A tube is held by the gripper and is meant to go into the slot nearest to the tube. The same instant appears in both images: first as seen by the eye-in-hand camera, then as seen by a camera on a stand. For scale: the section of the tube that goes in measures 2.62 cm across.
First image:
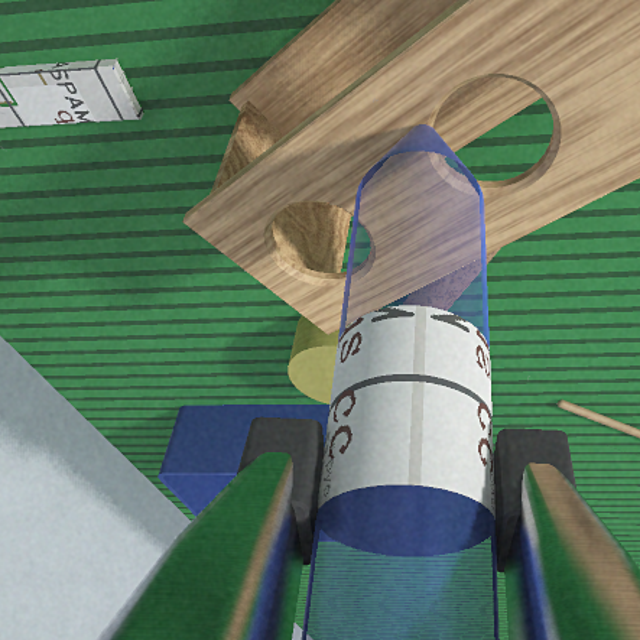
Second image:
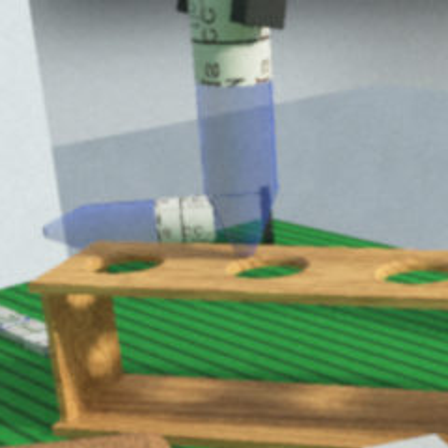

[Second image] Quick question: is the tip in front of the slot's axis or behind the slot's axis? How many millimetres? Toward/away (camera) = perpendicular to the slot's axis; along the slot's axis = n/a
13.7 mm behind
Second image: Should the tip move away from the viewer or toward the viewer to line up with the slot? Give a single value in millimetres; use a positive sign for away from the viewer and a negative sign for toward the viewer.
-13.7
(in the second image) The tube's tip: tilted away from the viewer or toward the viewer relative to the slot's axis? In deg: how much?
1.8 degrees away
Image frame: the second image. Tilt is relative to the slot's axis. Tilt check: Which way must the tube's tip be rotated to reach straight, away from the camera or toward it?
The tip must be rotated 1.8° toward the camera.
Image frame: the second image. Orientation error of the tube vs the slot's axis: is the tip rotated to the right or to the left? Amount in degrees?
1.1 degrees left
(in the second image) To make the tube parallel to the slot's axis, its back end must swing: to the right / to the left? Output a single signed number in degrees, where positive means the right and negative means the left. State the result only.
-1.1
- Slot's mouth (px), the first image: (492, 140)
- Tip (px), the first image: (423, 137)
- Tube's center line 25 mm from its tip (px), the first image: (419, 213)
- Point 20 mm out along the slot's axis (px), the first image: (492, 199)
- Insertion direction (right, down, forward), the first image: [0.06, -0.85, 0.52]
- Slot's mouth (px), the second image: (267, 266)
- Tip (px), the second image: (245, 254)
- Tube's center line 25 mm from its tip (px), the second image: (240, 186)
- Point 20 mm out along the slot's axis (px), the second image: (263, 210)
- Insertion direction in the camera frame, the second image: [0.04, 0.90, 0.42]
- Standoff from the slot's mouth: 1.2 mm
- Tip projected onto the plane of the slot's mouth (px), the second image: (245, 257)
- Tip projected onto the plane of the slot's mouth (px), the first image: (423, 134)
